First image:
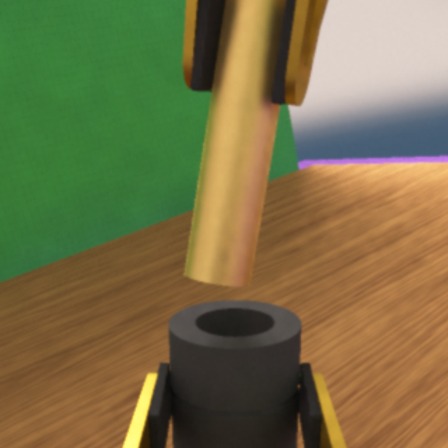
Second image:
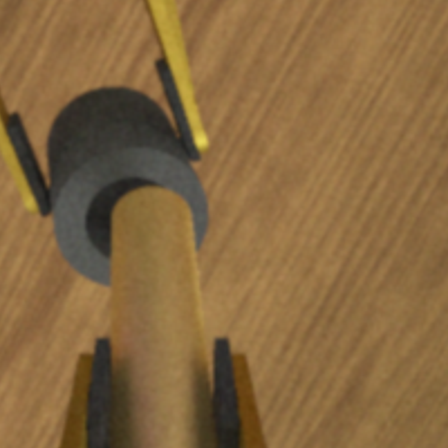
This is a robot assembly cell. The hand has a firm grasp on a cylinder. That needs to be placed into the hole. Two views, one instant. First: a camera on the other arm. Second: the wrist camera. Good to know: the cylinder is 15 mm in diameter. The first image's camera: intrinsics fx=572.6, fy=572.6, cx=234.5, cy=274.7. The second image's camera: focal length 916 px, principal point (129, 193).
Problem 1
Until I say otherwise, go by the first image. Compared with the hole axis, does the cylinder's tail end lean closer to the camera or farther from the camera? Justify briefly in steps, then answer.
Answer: If it were straight, the cylinder would be seen about 73° from end-on
It's seen about 81° from end-on
Its tail end leans 81 - 73 = 8° farther from the camera, so its tip points closer to the camera
So: farther

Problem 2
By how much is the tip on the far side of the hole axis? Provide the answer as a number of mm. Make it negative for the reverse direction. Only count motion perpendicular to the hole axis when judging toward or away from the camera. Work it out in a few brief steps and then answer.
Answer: The first image: tip at (217, 279), hole at (234, 321)
The second image: tip at (151, 219), hole at (131, 220)
Let g be the gap along the axis, d the offset away from the first image's camera, and s the offset to the right in the first image
s ≈ -4.1 mm
In the first image it looks 9.5 mm out along the axis: 0.93 g + 0.36 d + 0.01 s = 9.5
In the second image it looks 0.9 mm out along the axis: 0.45 g + 0.89 d + 0.09 s = 0.9
Solving: g = 12.1 mm, d = -4.7 mm
So: -4.7

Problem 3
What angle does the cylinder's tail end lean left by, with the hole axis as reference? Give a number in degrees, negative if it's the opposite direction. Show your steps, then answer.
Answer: Tip at (217, 279)
50 mm back along its center line: (254, 49)
If it were straight, that would be at (215, 39)
The difference has a component of 39.5 px right
At about 4.85 px/mm, that's 39.5 / 4.85 = 8.1 mm
Its tail end leans asin(8.1 / 50) = 9° that way, so its tip points left
So: -9

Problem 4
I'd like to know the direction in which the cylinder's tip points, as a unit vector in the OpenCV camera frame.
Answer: [-0.16, 0.98, 0.14]

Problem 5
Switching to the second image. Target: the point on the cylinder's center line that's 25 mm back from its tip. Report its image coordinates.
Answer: (156, 309)

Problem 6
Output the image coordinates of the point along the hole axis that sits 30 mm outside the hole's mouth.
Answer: (153, 295)

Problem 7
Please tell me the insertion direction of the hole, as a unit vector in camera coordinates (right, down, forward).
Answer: [-0.12, -0.40, 0.91]

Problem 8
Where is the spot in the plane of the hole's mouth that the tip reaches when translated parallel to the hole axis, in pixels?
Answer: (143, 194)

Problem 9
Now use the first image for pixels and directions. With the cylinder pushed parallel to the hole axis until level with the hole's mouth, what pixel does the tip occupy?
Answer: (217, 328)

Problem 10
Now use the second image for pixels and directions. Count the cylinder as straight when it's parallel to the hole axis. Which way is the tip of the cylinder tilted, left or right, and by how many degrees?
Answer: Right, 9 degrees

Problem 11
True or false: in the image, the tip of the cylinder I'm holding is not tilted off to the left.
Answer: True
